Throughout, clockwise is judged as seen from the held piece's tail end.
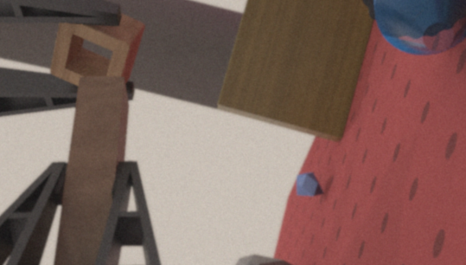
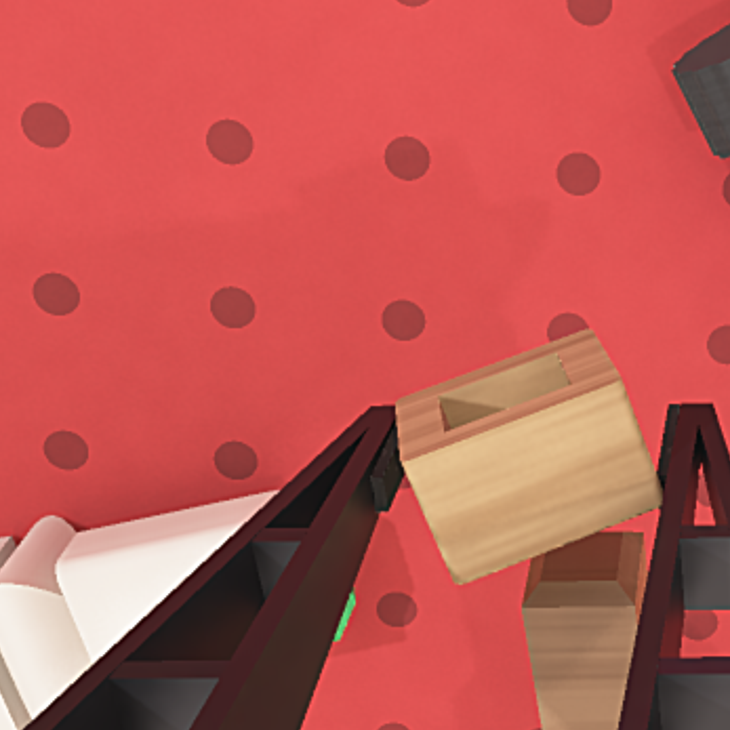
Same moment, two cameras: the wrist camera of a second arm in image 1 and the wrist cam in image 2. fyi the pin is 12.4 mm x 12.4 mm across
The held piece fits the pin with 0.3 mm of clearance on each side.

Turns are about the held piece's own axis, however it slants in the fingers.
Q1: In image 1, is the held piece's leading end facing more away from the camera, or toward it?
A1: Toward
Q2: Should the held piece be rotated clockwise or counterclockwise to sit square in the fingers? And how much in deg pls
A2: 16 degrees clockwise
